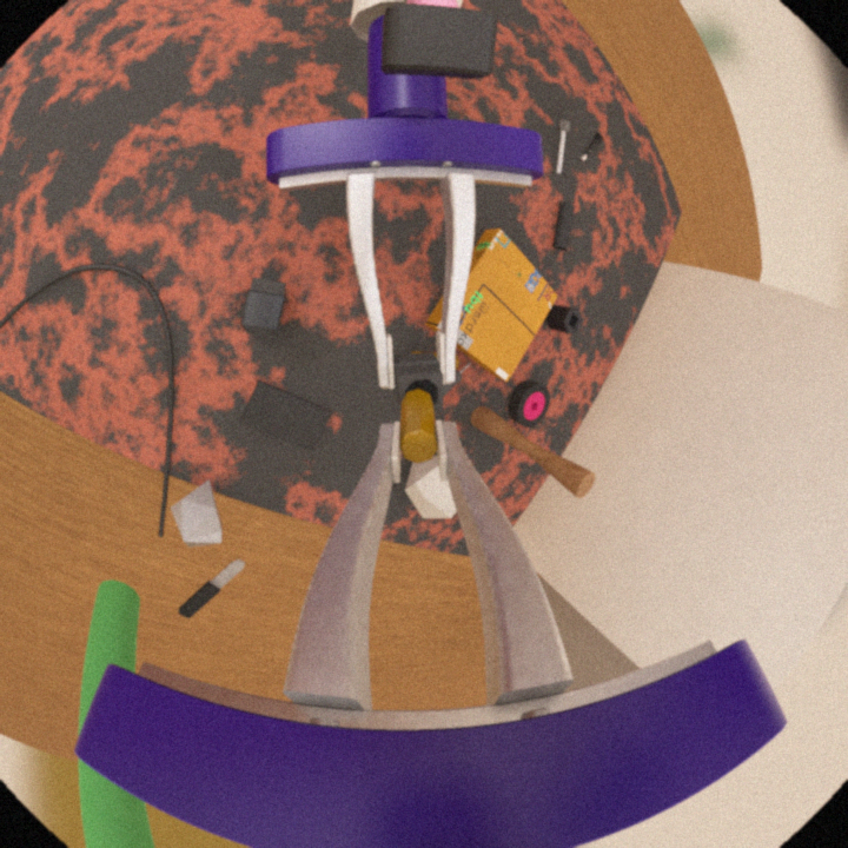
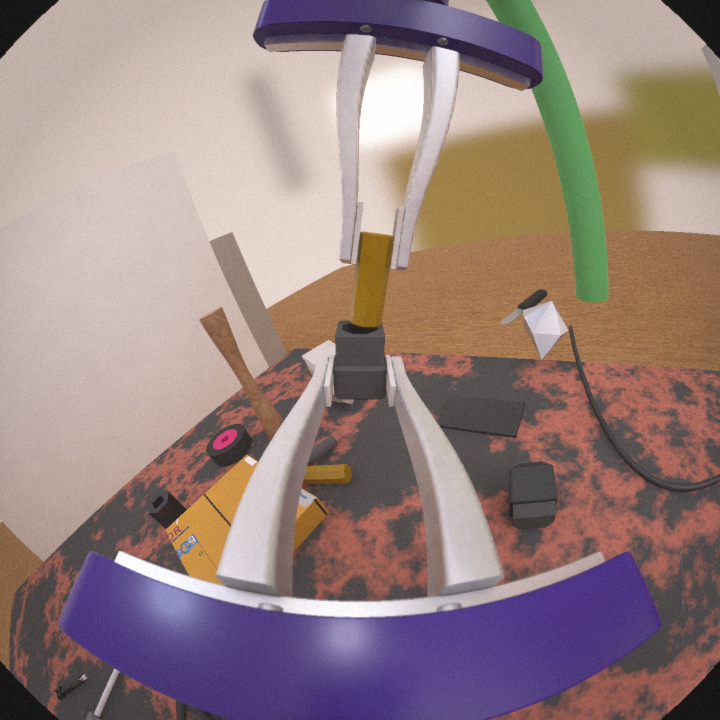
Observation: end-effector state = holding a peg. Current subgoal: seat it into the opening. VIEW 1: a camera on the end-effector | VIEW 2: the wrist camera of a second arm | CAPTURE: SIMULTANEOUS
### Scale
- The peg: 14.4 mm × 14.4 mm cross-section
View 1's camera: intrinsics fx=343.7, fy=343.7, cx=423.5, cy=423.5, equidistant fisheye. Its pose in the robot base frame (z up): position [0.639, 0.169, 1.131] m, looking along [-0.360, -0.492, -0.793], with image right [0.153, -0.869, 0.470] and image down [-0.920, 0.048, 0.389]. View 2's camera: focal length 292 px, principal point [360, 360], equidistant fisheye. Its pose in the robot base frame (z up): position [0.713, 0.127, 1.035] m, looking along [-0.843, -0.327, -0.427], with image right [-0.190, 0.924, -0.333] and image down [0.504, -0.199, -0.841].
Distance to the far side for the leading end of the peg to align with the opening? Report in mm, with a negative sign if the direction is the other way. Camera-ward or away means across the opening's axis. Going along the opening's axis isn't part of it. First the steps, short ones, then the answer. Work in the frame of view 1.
View 1: tip at [417, 402], opening at [421, 395]
View 2: tip at [365, 323], opening at [359, 327]
Let g be the gap along the axis, d the offset away from view 1's camera, and s the offset to the right in view 1
s ≈ -3.3 mm
In view 1 it looks 2.8 mm out along the axis: 0.41 g + 0.91 d + 0.02 s = 2.8
In view 2 it looks 2.1 mm out along the axis: 0.94 g + 0.32 d - 0.09 s = 2.1
Solving: g = 1.0 mm, d = 2.7 mm
Answer: -2.7

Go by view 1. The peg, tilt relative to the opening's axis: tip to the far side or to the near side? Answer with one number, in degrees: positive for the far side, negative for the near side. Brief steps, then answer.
Tip at [417, 402]
30 mm back along its center line: [418, 431]
If it were straight, that would be at [426, 431]
The difference has a component of 2.5 px to the near side
At about 2.05 px/mm, that's 2.5 / 2.05 = 1.2 mm
Its tail end leans asin(1.2 / 30) = 2° that way, so its tip points to the far side
Answer: +2

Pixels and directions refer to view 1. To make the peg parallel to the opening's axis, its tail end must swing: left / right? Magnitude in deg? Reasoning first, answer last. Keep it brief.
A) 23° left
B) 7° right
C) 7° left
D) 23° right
Tip at [417, 402]
30 mm back along its center line: [418, 431]
If it were straight, that would be at [426, 431]
The difference has a component of 8.0 px left
At about 2.38 px/mm, that's 8.0 / 2.38 = 3.4 mm
Its tail end leans asin(3.4 / 30) = 7° that way, so its tip points right
Answer: B
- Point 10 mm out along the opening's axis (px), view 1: [424, 403]
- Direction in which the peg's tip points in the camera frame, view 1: [-0.03, -0.46, 0.89]
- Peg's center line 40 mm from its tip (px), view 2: [376, 239]
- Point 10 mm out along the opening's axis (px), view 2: [359, 307]
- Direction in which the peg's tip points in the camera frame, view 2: [-0.12, 0.89, 0.44]
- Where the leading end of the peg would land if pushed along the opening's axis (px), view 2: [365, 325]
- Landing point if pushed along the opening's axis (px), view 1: [417, 401]
